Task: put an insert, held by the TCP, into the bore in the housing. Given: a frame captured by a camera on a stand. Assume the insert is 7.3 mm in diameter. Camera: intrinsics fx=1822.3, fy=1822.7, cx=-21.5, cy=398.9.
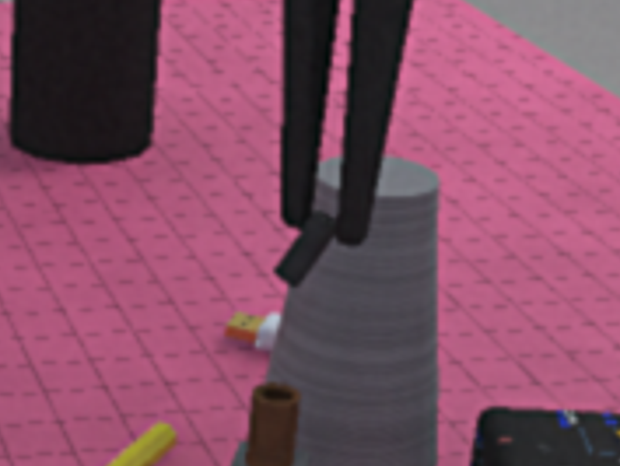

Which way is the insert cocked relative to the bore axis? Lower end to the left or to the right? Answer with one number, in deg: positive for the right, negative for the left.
-29

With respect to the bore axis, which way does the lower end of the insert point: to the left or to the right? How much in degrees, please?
left, 29°
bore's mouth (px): [276, 393]
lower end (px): [285, 278]
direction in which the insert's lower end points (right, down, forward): [-0.51, 0.78, 0.37]
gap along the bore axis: 29.1 mm
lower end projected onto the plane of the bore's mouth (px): [274, 387]
